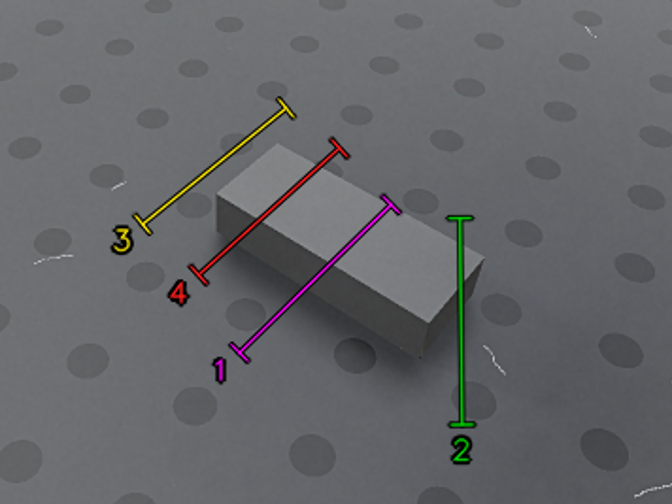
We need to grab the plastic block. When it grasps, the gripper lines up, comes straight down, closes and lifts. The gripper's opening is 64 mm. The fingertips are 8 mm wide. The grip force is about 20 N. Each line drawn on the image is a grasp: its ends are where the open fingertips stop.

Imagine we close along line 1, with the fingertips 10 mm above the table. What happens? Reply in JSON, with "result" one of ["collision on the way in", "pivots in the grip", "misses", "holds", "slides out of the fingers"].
{"result": "holds"}
